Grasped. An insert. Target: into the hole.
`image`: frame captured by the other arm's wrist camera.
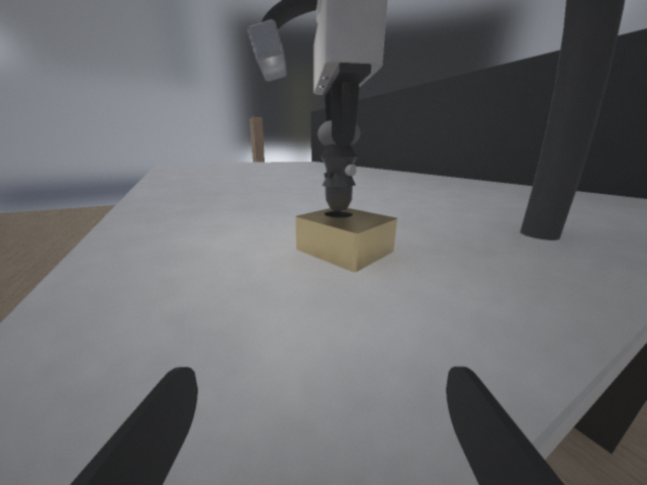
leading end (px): (338, 209)
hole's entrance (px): (338, 214)
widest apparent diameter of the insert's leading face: 17 px
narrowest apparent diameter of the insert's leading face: 3 px
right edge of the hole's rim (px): (352, 214)
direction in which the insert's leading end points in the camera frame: [0.02, 0.95, 0.30]
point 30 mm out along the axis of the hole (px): (339, 186)
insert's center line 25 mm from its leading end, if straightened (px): (339, 185)
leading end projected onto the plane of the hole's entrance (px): (338, 214)

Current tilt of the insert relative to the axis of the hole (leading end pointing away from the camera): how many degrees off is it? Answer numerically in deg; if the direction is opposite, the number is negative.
-3

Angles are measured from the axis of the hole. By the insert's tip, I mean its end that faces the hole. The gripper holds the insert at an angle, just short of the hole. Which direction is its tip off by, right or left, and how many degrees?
Right, 2 degrees

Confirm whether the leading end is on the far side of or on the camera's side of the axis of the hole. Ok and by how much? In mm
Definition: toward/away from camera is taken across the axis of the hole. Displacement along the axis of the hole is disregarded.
Hard to tell from this view: probably between 12 mm to the camera's side and 7 mm to the far side. A closer look or another angle would help.
